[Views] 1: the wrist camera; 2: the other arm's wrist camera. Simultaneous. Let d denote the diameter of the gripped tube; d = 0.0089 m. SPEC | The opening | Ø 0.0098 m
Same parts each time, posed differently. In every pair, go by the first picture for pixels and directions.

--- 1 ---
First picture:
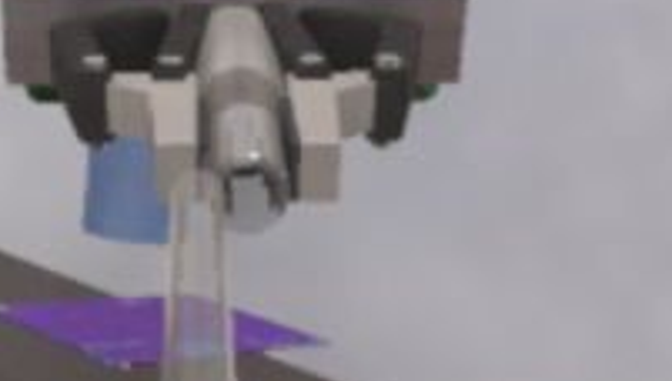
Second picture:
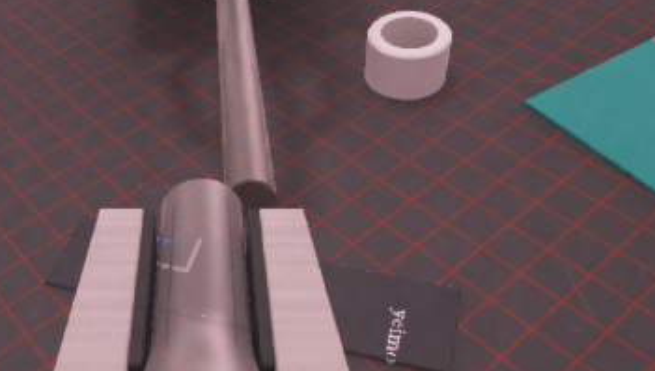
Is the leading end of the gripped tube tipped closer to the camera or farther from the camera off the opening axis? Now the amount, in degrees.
0.0 degrees
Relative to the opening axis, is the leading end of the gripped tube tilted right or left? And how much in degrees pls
0.0 degrees
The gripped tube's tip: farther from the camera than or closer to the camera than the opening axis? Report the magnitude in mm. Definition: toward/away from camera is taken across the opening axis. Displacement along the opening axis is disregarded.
1.1 mm closer

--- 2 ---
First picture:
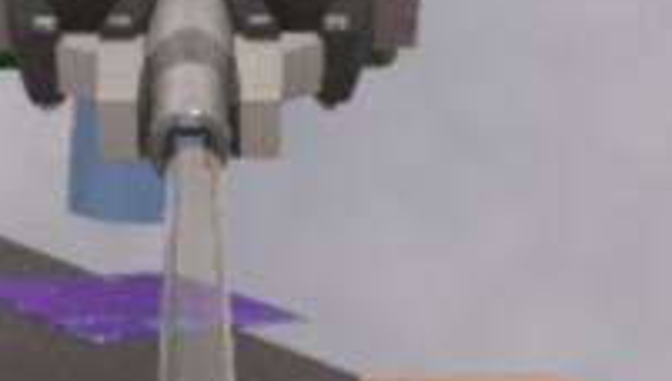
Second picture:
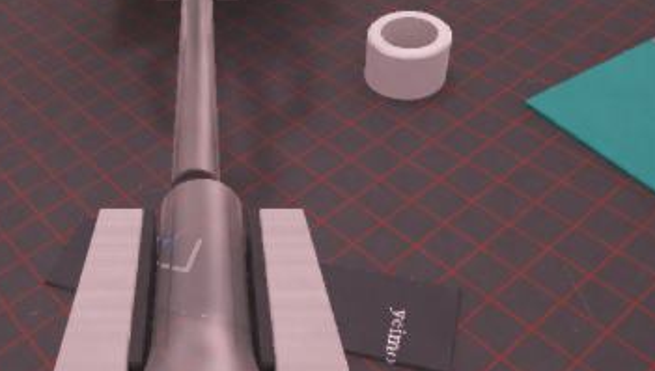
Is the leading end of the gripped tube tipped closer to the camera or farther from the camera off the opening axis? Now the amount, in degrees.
1.3 degrees closer
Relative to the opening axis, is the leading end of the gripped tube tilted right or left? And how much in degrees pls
0.2 degrees left
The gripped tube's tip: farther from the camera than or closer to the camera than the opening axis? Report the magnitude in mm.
1.3 mm farther
